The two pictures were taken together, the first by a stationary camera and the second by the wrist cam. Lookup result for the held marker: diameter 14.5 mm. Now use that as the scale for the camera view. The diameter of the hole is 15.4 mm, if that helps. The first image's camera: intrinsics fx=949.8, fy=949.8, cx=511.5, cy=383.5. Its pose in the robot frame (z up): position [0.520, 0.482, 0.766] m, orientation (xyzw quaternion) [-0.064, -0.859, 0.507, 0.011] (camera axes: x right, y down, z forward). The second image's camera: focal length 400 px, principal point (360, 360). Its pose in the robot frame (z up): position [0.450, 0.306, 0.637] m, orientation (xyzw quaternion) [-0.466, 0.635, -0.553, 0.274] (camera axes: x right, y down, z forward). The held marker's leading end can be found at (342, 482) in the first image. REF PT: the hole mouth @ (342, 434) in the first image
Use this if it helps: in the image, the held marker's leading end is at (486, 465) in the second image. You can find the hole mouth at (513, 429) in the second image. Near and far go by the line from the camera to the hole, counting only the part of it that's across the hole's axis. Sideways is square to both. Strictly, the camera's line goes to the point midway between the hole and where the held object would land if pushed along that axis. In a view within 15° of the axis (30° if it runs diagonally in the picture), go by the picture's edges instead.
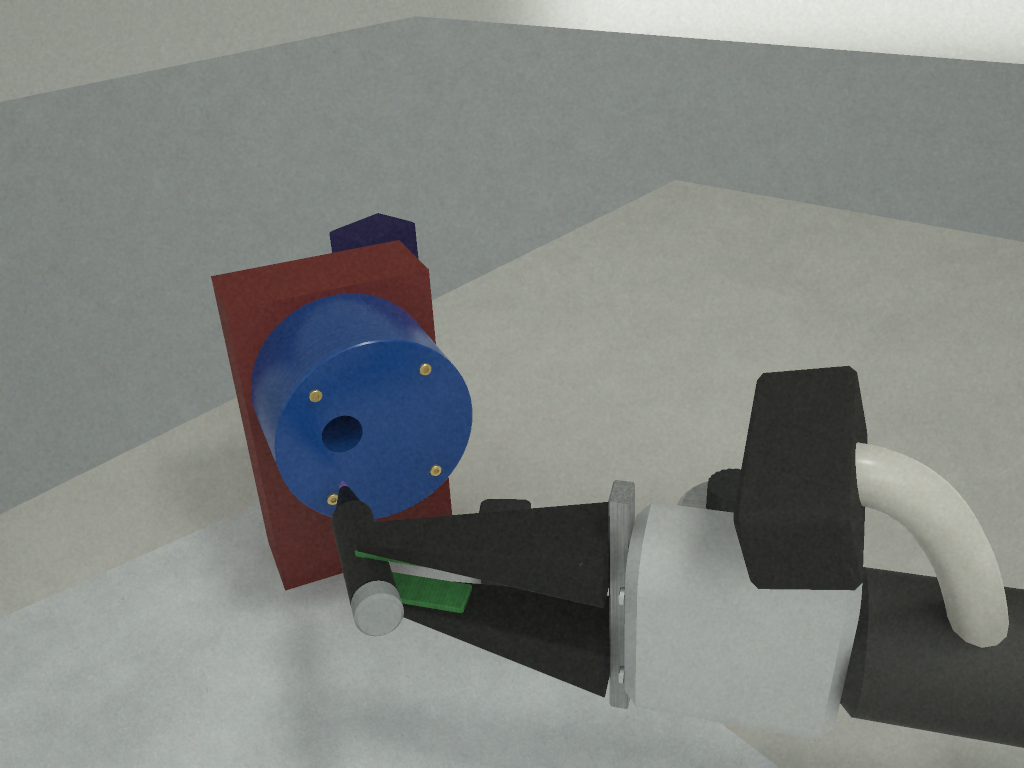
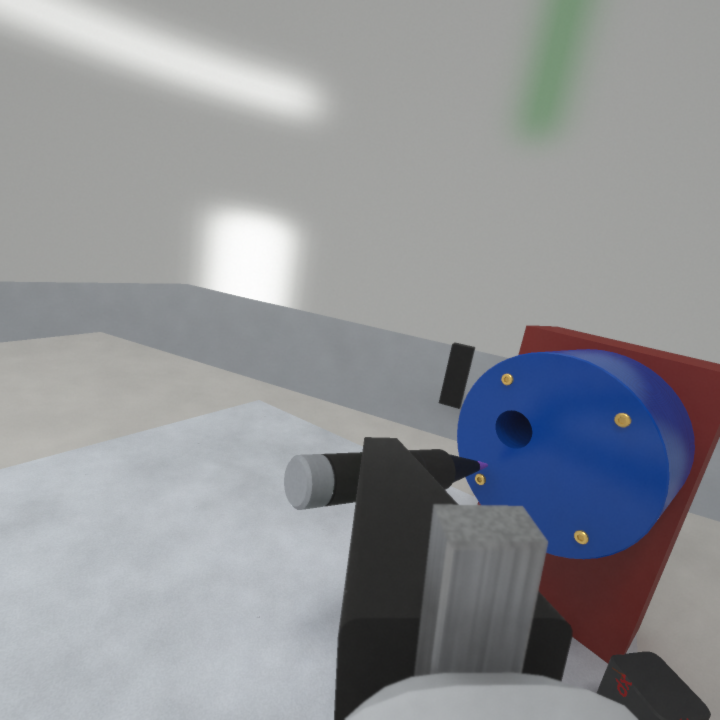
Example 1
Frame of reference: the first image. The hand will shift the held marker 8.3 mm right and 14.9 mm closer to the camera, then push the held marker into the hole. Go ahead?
Not yet. Swing the held marker's rear end 5° right and 8° farther from the camera, pivoting on its leading end. Then make that move, and push it straight in.
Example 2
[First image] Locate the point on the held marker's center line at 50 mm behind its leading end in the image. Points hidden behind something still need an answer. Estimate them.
(361, 550)
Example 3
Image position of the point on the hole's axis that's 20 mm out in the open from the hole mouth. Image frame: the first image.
(357, 460)
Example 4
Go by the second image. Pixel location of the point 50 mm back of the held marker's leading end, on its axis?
(397, 473)
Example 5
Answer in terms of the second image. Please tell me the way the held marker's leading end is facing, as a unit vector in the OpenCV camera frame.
[0.78, 0.11, 0.61]
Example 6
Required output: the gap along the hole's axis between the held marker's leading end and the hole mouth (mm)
6.2 mm
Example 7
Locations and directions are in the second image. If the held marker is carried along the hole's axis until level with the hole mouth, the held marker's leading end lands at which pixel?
(494, 461)
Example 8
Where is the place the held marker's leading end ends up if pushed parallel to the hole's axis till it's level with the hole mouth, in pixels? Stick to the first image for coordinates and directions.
(337, 474)
